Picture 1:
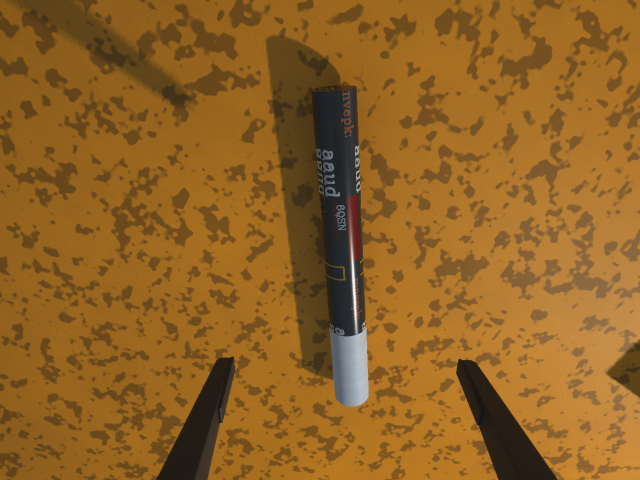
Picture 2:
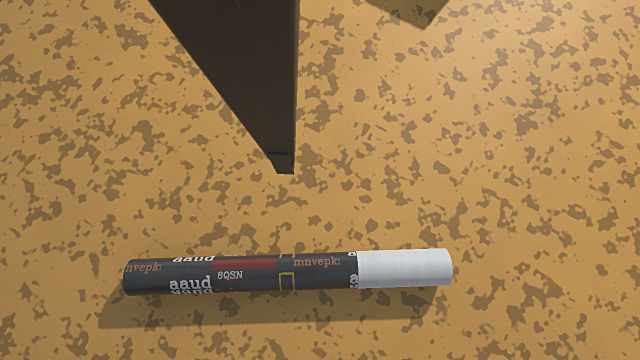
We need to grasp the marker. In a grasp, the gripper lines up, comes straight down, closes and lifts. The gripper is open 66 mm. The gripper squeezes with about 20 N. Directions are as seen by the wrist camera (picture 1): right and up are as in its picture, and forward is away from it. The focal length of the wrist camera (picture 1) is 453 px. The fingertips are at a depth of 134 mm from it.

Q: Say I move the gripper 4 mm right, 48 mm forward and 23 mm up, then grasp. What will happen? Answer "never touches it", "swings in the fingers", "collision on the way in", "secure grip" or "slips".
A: slips

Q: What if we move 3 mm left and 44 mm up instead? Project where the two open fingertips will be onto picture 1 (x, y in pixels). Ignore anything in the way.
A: (225, 212) and (447, 216)

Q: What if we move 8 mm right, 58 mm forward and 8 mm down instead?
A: (280, 345) and (435, 347)
